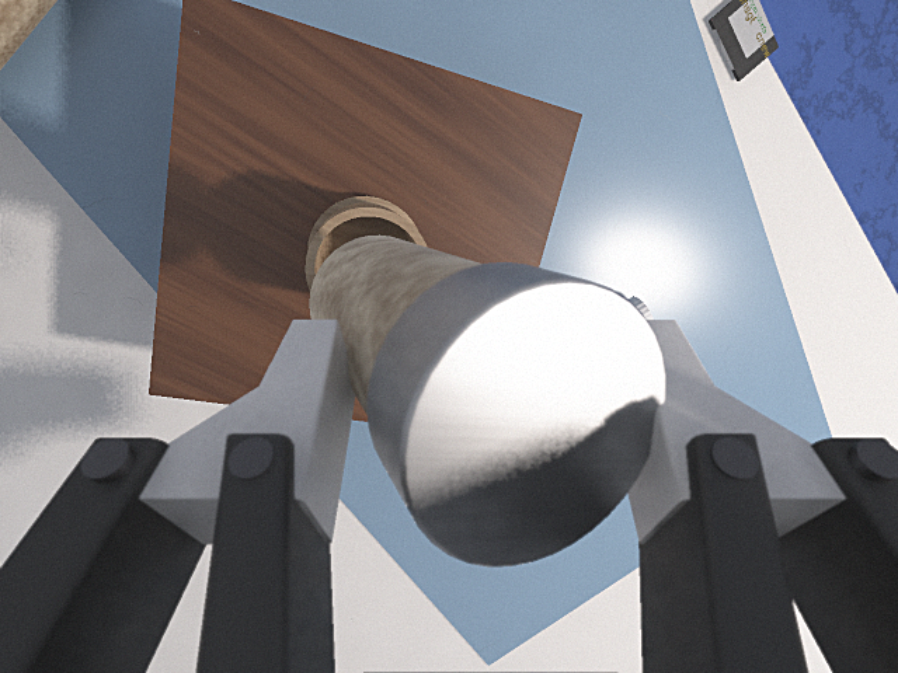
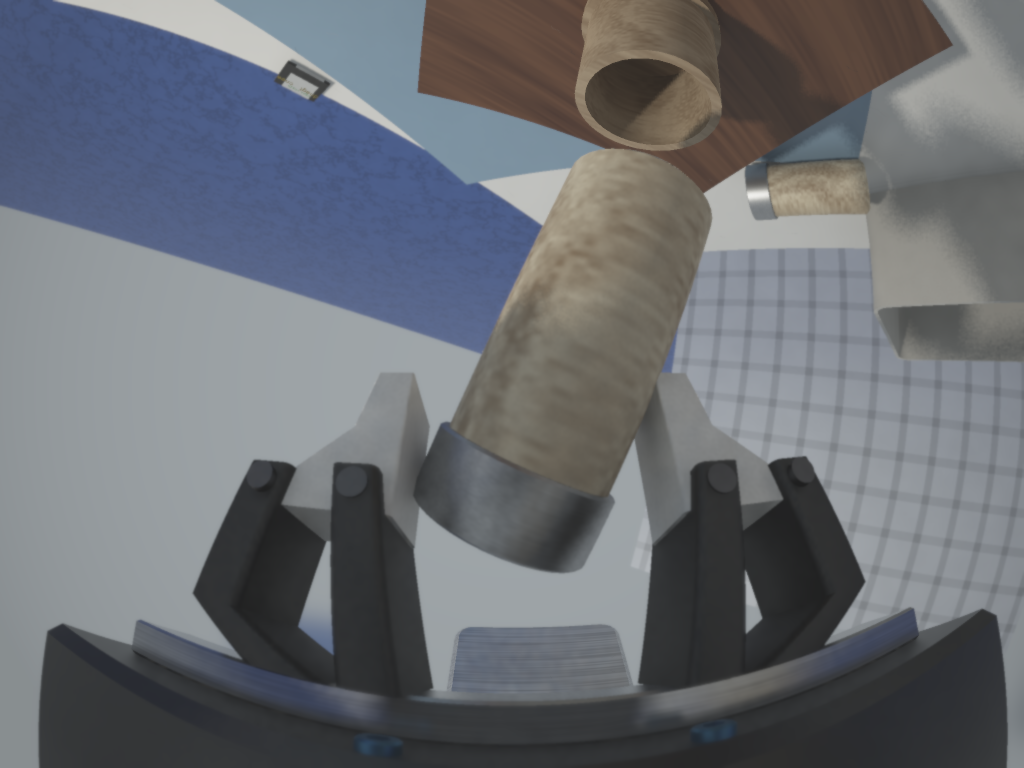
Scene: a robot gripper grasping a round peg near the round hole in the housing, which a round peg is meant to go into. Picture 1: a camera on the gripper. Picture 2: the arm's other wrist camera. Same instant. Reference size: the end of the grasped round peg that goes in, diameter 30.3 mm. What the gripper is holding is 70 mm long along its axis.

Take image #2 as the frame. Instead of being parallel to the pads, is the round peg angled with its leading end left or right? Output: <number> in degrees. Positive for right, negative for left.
24
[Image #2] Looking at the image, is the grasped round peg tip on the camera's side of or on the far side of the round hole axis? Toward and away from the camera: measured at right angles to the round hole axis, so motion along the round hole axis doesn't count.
Camera's side
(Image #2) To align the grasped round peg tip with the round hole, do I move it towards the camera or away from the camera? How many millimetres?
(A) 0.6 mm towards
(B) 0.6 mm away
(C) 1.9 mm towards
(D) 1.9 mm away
D
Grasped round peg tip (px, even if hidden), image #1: (375, 300)
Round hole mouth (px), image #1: (370, 271)
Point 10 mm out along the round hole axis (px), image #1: (371, 278)
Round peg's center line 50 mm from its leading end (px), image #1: (469, 372)
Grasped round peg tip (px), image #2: (642, 194)
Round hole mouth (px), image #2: (648, 105)
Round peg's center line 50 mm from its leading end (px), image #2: (545, 423)
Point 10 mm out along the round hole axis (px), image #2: (646, 134)
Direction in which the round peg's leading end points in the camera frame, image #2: [0.41, -0.91, 0.06]
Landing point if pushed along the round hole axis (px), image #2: (649, 100)
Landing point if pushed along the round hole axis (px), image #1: (371, 278)
